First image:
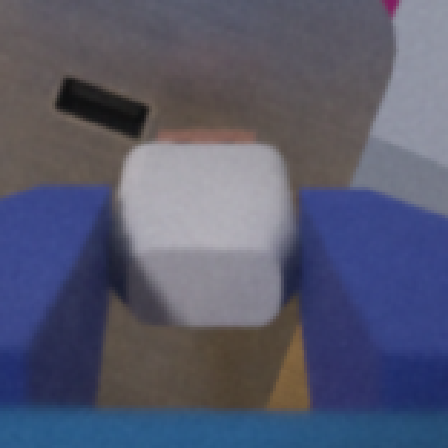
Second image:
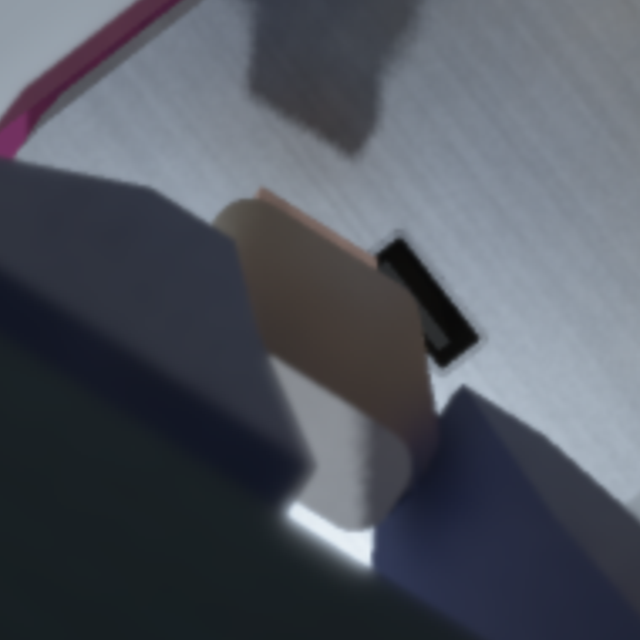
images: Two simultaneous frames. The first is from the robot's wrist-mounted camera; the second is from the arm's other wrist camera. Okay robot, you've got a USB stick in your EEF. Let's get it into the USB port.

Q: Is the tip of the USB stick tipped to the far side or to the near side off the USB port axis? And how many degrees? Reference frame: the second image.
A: 0 deg
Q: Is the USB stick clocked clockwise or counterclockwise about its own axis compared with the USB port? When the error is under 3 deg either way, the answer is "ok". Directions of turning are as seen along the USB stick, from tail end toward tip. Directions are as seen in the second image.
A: Counterclockwise
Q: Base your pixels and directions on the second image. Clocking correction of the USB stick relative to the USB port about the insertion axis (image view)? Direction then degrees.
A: CW 20 deg
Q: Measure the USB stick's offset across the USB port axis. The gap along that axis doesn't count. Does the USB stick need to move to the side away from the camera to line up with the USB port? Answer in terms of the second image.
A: Yes
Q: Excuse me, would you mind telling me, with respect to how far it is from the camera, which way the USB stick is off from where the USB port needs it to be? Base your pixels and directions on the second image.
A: Too near the camera
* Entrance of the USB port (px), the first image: (102, 107)
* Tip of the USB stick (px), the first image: (205, 148)
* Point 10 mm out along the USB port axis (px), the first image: (94, 131)
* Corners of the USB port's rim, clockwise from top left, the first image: (65, 74), (151, 106), (139, 140), (52, 108)
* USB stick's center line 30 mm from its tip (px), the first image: (204, 247)
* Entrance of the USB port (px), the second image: (420, 302)
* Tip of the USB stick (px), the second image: (305, 242)
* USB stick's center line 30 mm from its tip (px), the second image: (304, 384)
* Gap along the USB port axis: 10.5 mm
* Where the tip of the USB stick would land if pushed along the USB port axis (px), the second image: (305, 207)
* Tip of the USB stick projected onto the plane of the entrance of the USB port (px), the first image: (205, 122)
